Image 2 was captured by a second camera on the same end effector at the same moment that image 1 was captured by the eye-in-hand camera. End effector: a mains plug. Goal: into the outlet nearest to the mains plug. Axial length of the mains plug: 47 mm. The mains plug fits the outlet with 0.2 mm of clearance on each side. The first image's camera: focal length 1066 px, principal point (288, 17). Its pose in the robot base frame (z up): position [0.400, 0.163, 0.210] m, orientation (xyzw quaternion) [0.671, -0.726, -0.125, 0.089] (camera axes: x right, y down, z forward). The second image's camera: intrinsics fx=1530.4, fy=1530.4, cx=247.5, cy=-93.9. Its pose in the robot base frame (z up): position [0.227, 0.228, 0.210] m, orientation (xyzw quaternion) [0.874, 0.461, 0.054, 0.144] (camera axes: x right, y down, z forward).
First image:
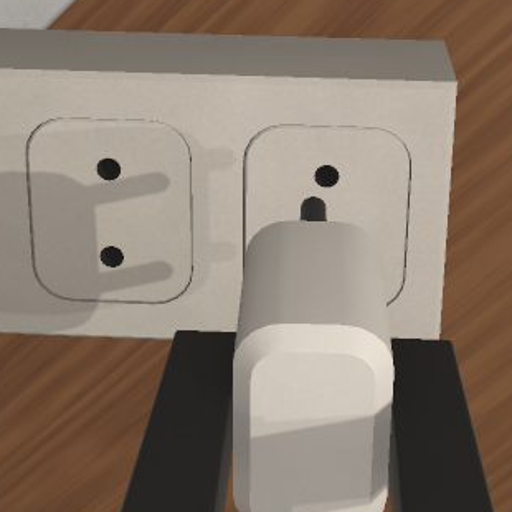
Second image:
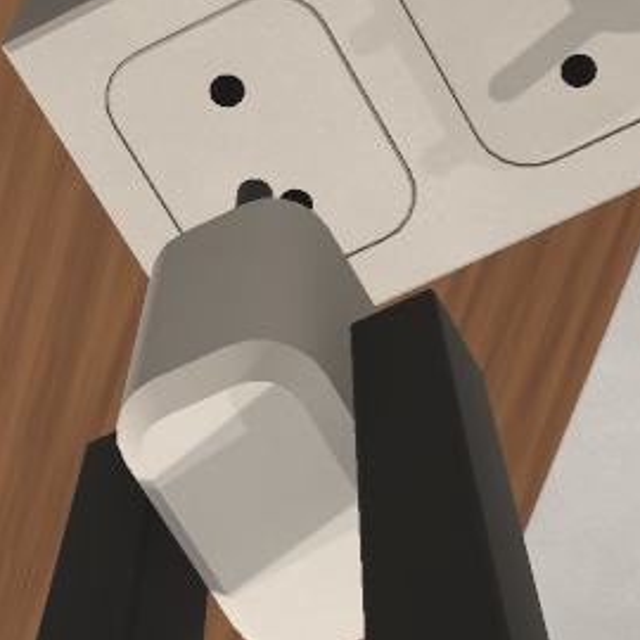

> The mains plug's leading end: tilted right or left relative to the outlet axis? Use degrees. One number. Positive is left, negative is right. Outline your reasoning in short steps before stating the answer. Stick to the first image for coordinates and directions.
Leading end at (312, 255)
30 mm back along its center line: (311, 364)
If it were straight, that would be at (308, 361)
The difference has a component of 3.1 px right
At about 6.85 px/mm, that's 3.1 / 6.85 = 0.5 mm
Its tail end leans asin(0.5 / 30) = 1° that way, so its leading end points left
Answer: 1
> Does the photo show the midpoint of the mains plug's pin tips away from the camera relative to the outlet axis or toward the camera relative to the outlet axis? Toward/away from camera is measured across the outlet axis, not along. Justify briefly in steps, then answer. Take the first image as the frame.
The first image: leading end at (312, 255), outlet at (325, 220)
The second image: leading end at (293, 256), outlet at (261, 148)
Let g be the gap along the axis, d the offset away from the first image's camera, and s the offset to the right in the first image
s ≈ -2.3 mm
In the first image it looks 6.0 mm out along the axis: 0.47 g + 0.88 d + 0.01 s = 6.0
In the second image it looks 12.6 mm out along the axis: 0.45 g - 0.75 d + 0.48 s = 12.6
Solving: g = 22.1 mm, d = -5.0 mm
Answer: toward
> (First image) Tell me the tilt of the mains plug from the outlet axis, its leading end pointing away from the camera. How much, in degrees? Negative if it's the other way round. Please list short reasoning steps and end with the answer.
Leading end at (312, 255)
30 mm back along its center line: (311, 364)
If it were straight, that would be at (308, 361)
The difference has a component of 2.5 px away from the camera
At about 5.86 px/mm, that's 2.5 / 5.86 = 0.4 mm
Its tail end leans asin(0.4 / 30) = 1° that way, so its leading end points toward the camera
Answer: -1
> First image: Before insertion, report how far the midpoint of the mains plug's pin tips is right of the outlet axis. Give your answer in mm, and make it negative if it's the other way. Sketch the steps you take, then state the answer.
Leading end at (312, 255), outlet at (325, 220)
Gap along the axis ≈ 22.0 mm
Pushed straight in, it lands at (314, 197)
Its miss has a component of 11.8 px left
Scale that way ≈ 5.18 px/mm
Offset = 11.8 / 5.18 = 2.3 mm
Answer: -2.3
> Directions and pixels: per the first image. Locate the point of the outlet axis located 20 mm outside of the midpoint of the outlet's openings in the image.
(324, 275)
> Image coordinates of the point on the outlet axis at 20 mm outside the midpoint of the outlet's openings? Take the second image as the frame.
(256, 222)
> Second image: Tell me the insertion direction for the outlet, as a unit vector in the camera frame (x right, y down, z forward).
[0.04, -0.30, 0.95]
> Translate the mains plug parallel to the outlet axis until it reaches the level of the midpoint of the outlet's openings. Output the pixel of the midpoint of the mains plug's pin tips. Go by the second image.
(294, 171)
